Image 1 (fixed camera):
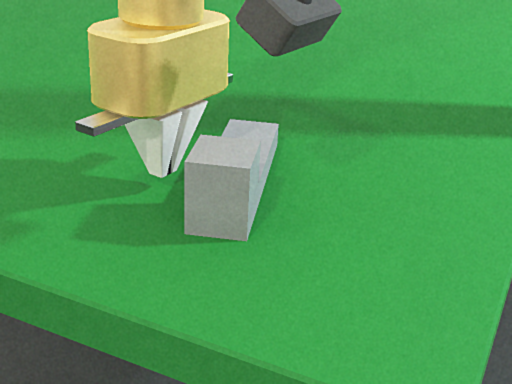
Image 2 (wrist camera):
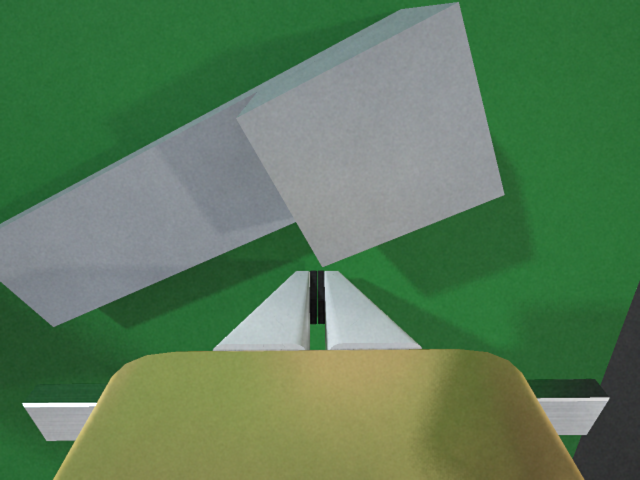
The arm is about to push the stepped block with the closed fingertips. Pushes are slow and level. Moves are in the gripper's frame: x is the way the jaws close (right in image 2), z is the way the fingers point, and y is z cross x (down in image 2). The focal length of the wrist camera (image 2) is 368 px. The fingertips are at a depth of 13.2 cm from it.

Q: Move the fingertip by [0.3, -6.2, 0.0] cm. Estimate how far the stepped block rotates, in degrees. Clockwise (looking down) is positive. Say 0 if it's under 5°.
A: -30
